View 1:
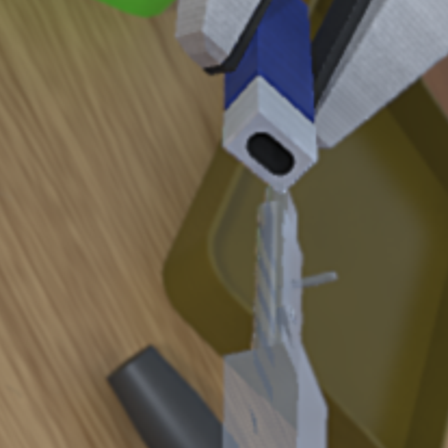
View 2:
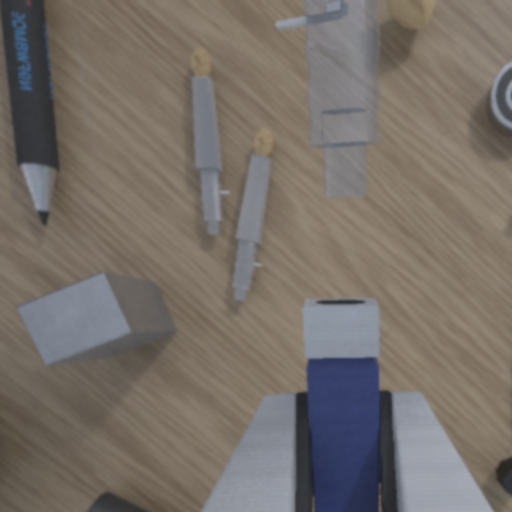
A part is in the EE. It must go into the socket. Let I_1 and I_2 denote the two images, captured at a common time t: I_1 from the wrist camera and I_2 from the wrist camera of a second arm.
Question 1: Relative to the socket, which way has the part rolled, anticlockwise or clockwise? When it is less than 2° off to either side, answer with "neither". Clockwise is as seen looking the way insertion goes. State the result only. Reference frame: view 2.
clockwise
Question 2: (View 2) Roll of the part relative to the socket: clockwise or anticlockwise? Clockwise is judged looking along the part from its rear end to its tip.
clockwise
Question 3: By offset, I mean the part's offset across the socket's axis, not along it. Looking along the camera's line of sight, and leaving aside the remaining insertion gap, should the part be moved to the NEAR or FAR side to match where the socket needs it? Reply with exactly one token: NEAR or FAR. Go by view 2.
FAR
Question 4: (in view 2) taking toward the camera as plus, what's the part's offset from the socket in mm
+2 mm
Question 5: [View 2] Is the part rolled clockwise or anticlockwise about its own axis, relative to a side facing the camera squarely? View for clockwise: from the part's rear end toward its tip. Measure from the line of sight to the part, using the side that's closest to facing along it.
clockwise
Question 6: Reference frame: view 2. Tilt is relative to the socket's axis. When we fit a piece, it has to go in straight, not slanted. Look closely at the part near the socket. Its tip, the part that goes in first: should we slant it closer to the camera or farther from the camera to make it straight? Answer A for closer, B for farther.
B
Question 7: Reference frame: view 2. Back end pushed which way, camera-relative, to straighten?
Toward the camera.
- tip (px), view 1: (281, 202)
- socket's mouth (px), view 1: (270, 154)
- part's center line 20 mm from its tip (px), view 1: (277, 348)
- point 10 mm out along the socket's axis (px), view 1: (272, 213)
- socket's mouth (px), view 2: (341, 302)
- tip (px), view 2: (345, 196)
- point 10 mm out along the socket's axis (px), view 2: (338, 209)
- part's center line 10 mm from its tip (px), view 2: (343, 86)
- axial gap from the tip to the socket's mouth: 11 mm
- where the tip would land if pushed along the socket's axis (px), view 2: (348, 305)
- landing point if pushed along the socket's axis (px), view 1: (279, 134)
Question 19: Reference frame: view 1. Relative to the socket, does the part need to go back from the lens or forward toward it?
Back from the lens, 2 mm.
